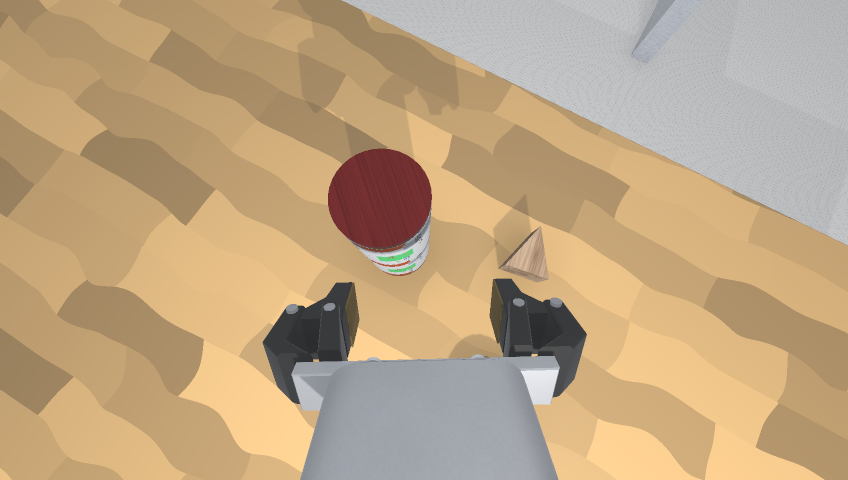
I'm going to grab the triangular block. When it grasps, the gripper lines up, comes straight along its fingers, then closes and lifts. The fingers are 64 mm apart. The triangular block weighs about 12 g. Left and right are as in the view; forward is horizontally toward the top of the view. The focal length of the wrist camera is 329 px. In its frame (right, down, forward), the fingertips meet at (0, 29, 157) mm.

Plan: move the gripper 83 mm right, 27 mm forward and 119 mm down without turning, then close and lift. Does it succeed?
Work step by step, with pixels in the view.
Open fingertips: (484, 273) and (559, 271)
Their height above the table: 14 mm
Way in: clear.
The fingers overlap it by 16 mm from their tips.
Width at the pads: 33 mm
Once gripped, the pads press on it head-on.
Weight: about 12 g
Center of mass: (526, 258)
The pads can hold that.
Answer: Yes.

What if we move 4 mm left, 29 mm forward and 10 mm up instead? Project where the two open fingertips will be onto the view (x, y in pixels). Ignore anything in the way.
(346, 236) and (483, 233)

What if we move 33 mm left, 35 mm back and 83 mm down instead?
(331, 356) and (423, 353)

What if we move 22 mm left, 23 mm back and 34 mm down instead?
(328, 345) and (441, 342)

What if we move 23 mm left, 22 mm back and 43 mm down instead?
(330, 340) and (438, 338)
